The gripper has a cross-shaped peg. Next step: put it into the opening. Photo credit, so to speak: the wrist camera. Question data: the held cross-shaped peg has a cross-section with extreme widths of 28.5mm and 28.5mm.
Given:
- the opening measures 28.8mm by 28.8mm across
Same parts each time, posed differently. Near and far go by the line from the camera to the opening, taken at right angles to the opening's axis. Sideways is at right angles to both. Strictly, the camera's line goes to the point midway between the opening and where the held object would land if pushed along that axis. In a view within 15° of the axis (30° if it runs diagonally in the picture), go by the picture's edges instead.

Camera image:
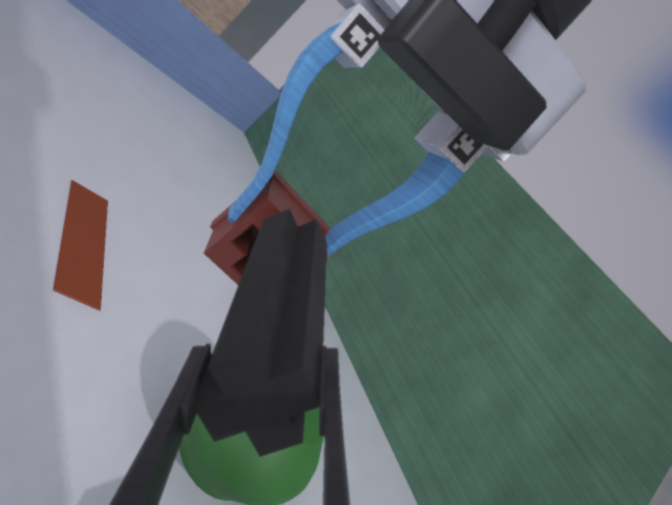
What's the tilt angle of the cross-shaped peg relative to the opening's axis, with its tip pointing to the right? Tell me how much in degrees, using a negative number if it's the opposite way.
2.5

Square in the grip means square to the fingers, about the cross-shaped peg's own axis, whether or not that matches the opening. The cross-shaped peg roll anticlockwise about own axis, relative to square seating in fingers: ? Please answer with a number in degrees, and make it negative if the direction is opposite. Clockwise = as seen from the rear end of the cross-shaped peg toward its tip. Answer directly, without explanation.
22.8

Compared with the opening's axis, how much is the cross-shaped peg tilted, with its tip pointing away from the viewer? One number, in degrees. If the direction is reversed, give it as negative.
3.8

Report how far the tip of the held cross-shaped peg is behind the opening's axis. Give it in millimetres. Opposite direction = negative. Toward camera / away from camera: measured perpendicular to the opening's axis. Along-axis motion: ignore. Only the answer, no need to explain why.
-10

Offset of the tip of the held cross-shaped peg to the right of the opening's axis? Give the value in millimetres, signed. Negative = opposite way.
10

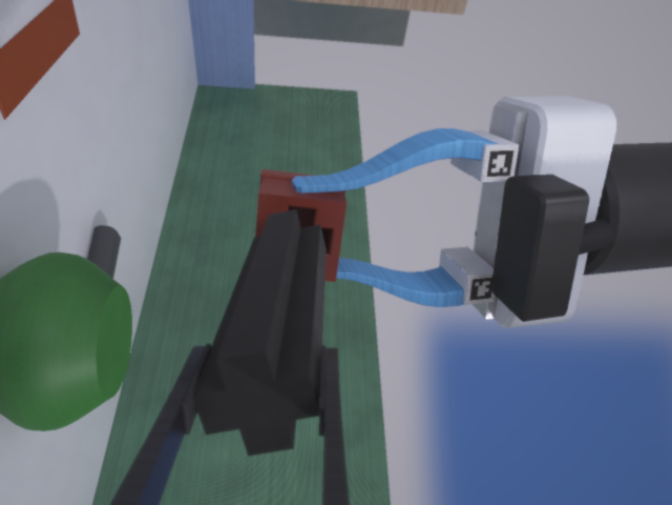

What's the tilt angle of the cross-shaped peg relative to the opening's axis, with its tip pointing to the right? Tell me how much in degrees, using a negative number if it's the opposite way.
2.5

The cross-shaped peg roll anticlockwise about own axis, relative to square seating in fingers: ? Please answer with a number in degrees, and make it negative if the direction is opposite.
12.5

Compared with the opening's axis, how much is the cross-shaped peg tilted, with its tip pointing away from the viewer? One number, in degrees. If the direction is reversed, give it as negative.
0.1

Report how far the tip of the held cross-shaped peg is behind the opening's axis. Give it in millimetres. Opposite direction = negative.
-2

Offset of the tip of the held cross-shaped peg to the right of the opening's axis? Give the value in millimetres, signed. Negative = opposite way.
-3

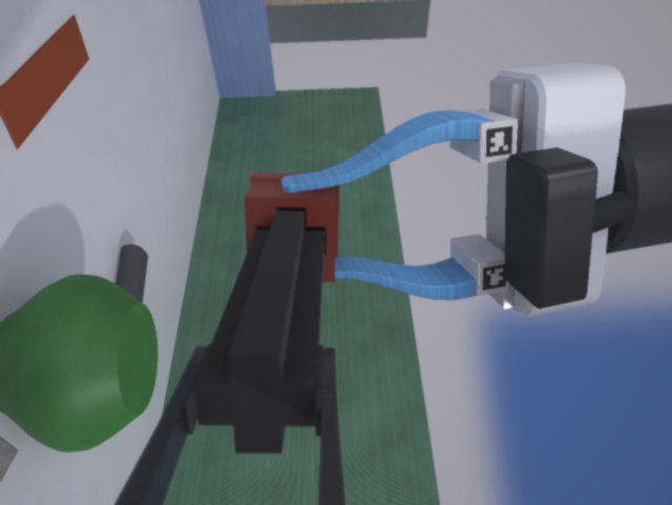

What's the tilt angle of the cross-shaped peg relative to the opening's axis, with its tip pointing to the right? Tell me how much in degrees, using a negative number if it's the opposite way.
0.0

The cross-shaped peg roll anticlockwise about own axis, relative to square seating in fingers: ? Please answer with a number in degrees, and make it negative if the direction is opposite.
0.0

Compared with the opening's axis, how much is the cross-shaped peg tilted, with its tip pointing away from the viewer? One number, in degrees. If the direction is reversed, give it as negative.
0.0

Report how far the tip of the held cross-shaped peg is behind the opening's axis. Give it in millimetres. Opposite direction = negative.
0

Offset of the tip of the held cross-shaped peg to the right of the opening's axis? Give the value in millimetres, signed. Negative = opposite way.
0

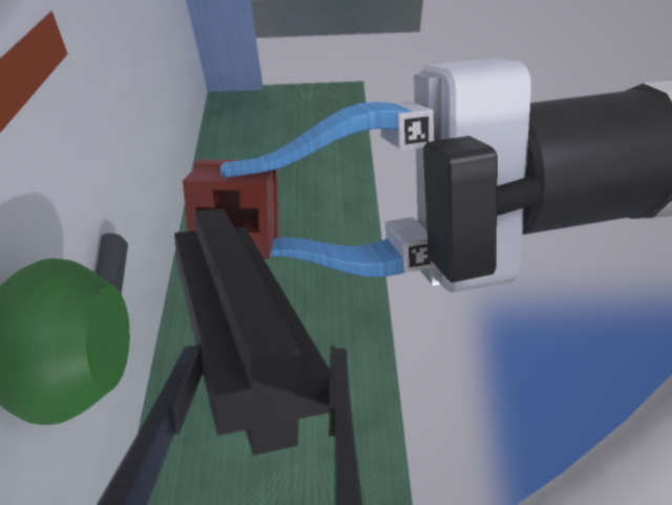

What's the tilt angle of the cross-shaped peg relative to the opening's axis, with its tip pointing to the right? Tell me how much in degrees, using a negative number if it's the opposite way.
-17.5

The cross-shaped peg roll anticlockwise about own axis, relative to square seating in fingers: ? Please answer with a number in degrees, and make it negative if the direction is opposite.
-1.6

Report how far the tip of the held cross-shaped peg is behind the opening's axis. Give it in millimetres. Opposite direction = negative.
-1

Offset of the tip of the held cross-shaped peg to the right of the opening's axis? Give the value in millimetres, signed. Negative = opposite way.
-1

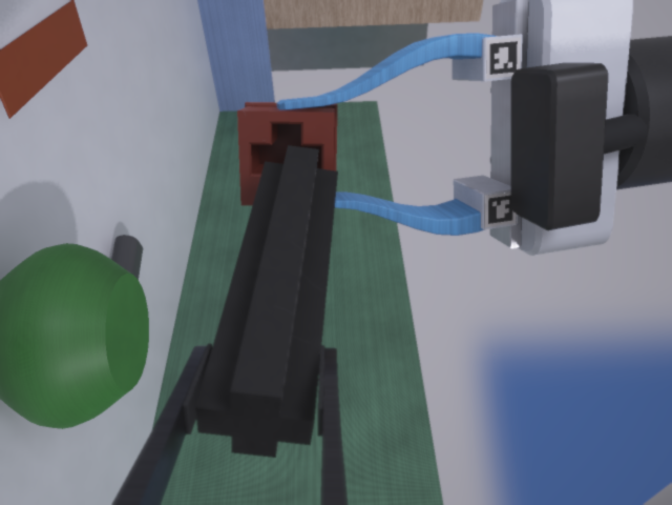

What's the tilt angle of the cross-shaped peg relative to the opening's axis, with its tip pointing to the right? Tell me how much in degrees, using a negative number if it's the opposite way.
3.4

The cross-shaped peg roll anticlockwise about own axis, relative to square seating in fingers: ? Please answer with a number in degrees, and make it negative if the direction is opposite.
-5.6

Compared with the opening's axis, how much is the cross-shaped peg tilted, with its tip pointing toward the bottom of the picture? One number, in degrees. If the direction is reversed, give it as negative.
-23.3

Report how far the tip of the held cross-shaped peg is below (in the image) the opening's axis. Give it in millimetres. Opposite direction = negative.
6

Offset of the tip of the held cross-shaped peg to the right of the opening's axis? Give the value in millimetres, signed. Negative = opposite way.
6

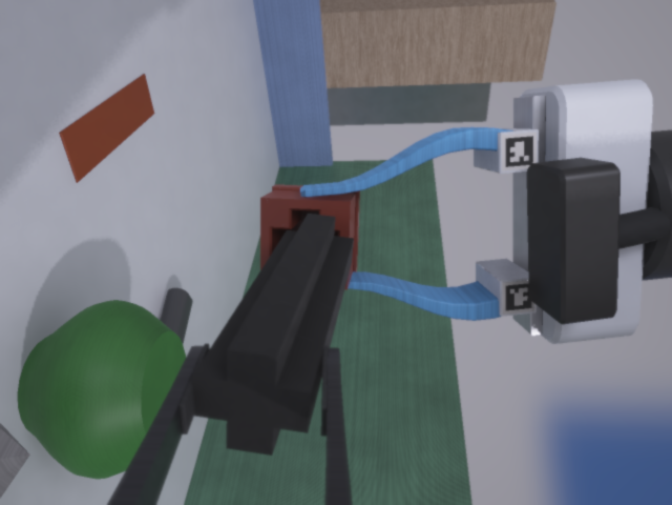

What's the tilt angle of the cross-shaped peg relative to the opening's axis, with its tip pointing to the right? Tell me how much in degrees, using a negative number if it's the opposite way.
0.7

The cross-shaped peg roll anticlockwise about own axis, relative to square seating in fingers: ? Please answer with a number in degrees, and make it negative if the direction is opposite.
-3.6

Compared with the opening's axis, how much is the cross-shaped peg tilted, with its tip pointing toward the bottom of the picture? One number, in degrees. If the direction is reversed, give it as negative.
-7.6

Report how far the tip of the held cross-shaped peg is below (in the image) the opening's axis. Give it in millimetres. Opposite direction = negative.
1

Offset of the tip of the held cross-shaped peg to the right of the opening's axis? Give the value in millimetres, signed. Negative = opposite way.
7

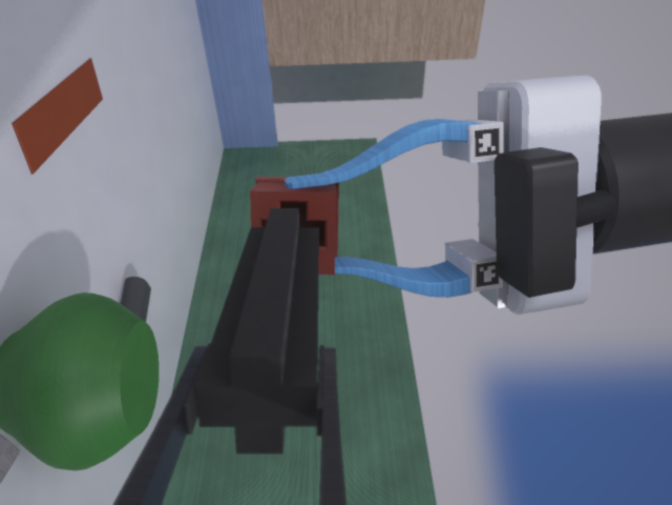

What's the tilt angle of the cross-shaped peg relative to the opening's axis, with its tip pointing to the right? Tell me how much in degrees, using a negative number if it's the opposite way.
-1.2

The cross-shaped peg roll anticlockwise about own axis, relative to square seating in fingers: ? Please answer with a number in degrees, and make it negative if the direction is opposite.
-0.1

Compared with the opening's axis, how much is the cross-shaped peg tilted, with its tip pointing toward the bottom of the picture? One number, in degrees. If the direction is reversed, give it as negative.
-7.1

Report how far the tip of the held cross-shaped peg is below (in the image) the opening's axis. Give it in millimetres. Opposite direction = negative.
-1

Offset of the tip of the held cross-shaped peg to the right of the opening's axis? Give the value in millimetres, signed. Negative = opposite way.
-2

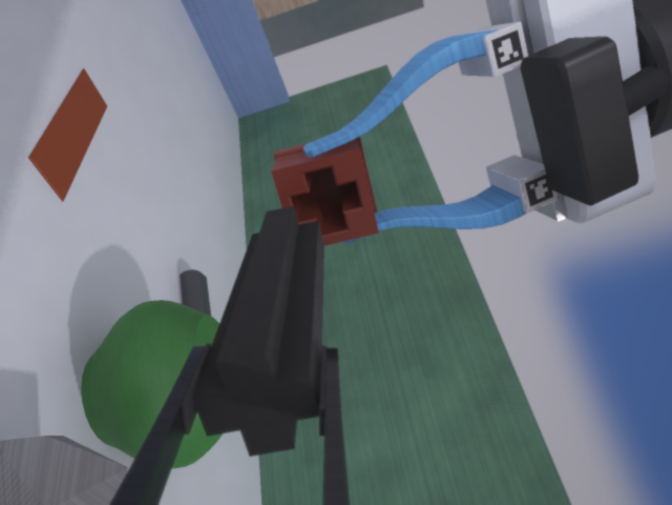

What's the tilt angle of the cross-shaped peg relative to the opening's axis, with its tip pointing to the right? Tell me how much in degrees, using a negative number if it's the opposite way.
-0.6

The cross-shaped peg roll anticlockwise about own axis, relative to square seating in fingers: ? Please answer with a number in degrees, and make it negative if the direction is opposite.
13.0

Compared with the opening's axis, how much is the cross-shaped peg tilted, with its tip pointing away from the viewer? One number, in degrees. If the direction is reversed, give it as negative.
-0.9

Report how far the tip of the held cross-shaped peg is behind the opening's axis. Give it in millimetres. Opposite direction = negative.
15

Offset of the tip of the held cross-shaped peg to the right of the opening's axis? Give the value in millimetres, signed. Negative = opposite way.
-14
